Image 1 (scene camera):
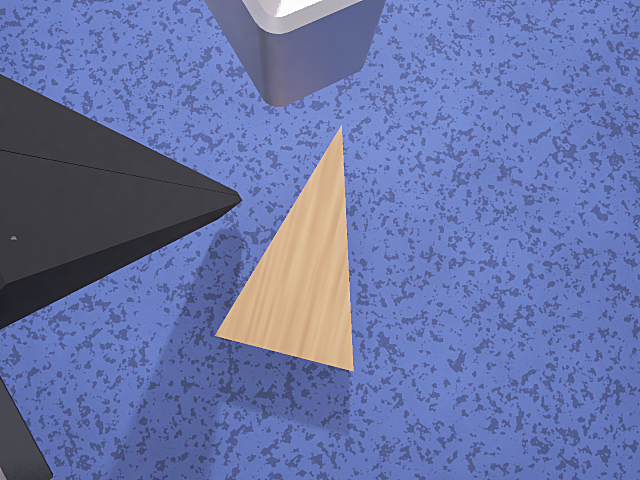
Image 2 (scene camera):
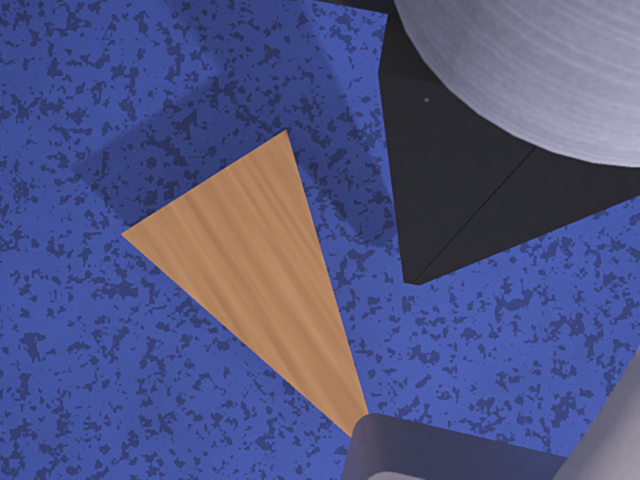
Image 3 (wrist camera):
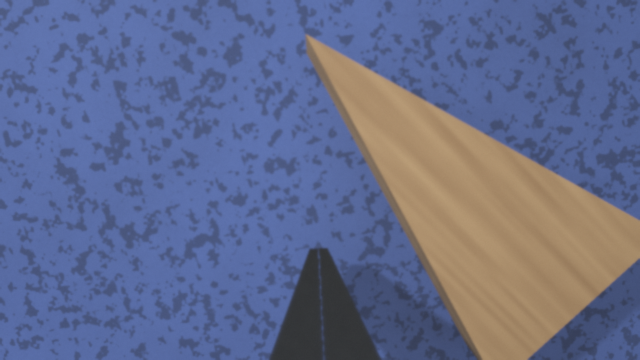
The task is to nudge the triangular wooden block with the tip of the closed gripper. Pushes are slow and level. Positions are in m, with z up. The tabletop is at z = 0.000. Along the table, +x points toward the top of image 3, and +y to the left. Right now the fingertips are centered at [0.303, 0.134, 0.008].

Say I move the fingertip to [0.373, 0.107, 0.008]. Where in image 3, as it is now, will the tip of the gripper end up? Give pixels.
[414, 28]

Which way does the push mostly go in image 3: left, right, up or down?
up

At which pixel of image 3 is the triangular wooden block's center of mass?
[477, 218]

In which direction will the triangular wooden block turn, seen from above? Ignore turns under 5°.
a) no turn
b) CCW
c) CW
c
